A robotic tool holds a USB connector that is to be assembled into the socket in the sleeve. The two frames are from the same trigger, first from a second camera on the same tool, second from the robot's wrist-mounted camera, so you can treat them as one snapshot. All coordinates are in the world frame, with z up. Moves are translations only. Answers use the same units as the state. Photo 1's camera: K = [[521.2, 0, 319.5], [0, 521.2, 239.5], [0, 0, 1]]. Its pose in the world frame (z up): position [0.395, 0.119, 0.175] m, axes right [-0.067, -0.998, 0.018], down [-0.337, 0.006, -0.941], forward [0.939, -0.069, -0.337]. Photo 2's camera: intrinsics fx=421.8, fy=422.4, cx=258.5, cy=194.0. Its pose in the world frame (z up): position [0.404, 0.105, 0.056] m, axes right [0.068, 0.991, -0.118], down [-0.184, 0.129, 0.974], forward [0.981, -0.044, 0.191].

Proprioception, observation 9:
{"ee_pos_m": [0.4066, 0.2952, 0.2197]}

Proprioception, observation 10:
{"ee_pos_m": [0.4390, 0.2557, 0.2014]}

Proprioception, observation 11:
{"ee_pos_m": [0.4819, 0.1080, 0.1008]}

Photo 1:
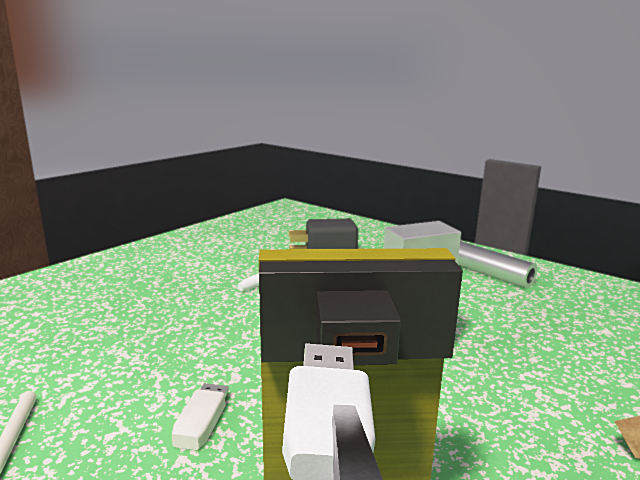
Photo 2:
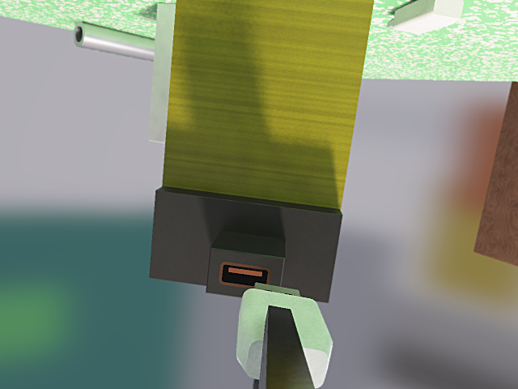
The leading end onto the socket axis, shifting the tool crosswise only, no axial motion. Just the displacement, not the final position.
[0.0000, -0.0091, -0.0014]

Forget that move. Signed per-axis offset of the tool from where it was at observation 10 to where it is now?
[0.0429, -0.1477, -0.1006]
